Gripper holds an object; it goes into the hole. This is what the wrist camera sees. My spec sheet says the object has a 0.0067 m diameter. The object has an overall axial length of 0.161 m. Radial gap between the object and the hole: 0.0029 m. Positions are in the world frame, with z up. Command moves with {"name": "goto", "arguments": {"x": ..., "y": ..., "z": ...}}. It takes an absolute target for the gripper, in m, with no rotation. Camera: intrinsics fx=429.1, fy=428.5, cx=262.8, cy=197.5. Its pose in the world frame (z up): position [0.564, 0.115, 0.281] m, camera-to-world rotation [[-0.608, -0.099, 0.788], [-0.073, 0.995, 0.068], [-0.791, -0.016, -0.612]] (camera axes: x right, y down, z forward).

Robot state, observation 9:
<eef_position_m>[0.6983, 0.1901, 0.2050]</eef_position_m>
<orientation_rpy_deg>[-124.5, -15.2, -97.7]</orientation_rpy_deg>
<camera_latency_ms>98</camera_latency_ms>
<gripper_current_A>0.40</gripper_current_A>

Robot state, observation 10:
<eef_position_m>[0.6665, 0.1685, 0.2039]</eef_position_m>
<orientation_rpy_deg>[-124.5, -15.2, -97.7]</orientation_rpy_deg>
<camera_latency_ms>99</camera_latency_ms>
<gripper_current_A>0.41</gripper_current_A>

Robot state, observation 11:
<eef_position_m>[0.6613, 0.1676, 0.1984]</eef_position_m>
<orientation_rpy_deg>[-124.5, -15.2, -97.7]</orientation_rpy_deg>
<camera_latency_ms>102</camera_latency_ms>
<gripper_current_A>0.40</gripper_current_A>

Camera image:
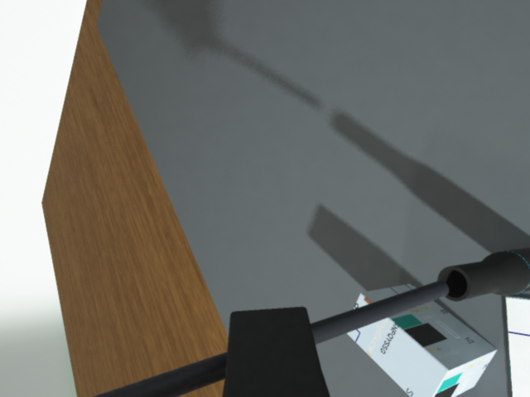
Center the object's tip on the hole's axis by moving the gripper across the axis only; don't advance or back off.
{"name": "goto", "arguments": {"x": 0.6638, "y": 0.1677, "z": 0.1984}}

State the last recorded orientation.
[-124.5, -15.2, -97.7]

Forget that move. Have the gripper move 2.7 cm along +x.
{"name": "goto", "arguments": {"x": 0.6883, "y": 0.1676, "z": 0.1984}}

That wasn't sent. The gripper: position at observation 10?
[0.6665, 0.1685, 0.2039]
